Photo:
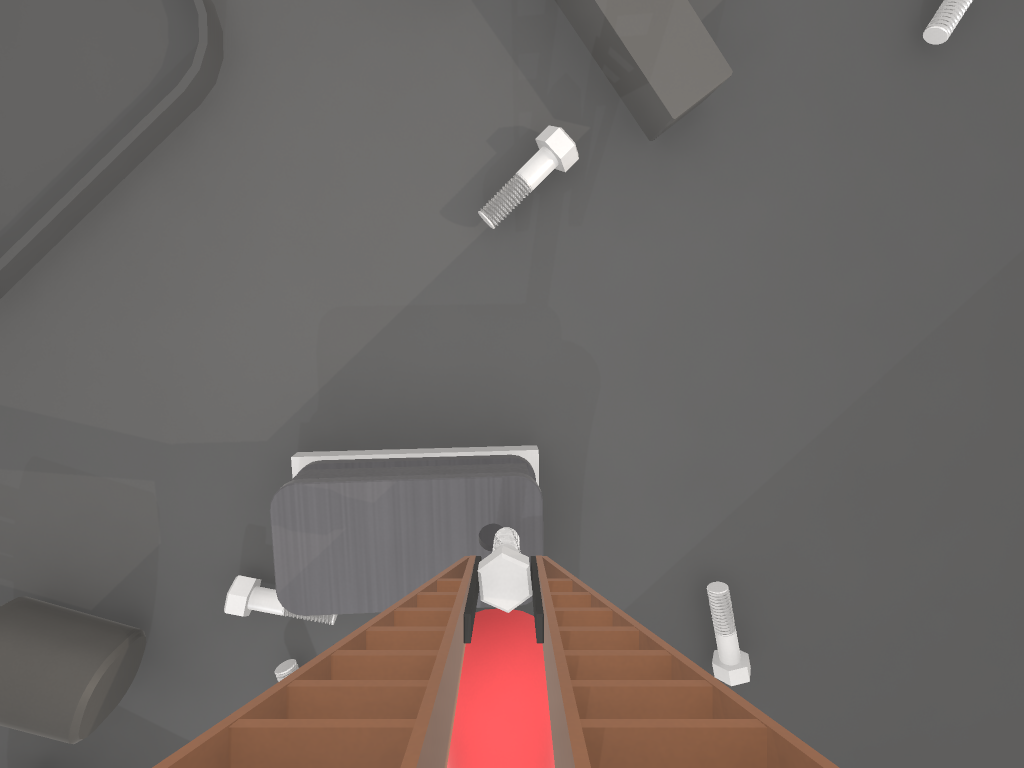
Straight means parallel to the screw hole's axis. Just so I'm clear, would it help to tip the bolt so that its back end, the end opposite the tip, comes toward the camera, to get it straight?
No
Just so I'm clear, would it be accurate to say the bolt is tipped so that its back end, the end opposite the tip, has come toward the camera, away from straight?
Yes
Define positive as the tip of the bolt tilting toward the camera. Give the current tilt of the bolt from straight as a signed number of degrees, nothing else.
-8
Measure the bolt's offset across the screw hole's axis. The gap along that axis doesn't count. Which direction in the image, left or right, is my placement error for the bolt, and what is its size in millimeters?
Right, 4.2 mm
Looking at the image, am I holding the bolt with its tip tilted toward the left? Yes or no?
No
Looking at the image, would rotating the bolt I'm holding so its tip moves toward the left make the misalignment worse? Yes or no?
No
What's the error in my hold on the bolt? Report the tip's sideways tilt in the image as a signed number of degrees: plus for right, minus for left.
3°
